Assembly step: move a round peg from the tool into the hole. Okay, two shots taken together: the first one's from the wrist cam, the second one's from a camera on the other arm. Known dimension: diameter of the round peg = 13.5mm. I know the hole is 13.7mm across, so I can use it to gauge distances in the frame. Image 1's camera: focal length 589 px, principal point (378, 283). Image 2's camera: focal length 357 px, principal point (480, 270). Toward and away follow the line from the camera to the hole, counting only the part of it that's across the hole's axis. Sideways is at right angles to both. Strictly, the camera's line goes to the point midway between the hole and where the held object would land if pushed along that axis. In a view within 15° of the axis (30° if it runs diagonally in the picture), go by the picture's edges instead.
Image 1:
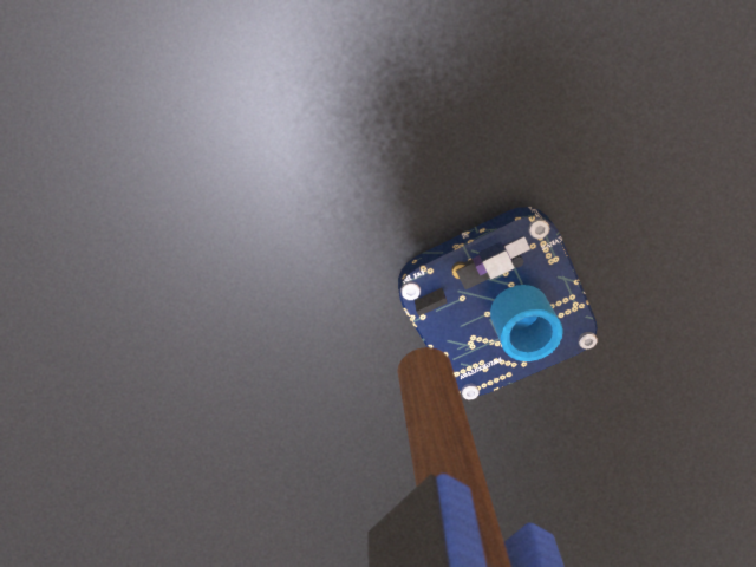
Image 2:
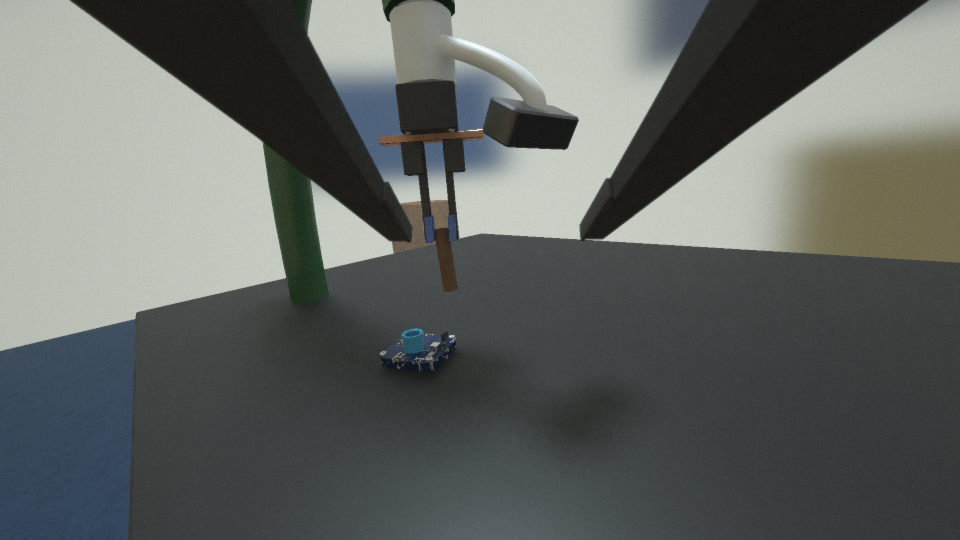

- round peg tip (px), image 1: (424, 369)
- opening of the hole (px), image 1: (532, 336)
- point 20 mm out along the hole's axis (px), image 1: (551, 375)
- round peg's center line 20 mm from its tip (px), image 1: (437, 426)
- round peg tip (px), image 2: (450, 289)
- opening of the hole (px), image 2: (412, 332)
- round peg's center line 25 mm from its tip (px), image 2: (446, 263)
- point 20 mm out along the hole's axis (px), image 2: (409, 312)
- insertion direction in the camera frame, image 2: [0.09, 0.97, 0.24]
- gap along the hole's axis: 35 mm
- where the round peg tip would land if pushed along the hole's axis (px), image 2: (454, 323)
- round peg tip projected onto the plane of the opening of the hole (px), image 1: (411, 299)
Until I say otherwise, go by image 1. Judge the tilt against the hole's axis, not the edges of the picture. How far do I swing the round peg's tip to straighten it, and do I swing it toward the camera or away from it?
2°, away from the camera
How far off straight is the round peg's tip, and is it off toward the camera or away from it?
2°, toward the camera
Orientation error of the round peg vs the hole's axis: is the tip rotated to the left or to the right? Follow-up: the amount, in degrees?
1° left
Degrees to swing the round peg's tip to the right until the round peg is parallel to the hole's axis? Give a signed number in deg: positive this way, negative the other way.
+1
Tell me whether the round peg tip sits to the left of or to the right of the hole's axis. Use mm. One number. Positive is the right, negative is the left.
-31
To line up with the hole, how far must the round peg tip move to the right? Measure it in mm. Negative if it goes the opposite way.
+31
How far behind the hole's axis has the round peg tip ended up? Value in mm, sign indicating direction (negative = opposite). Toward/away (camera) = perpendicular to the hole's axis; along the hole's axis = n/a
-27
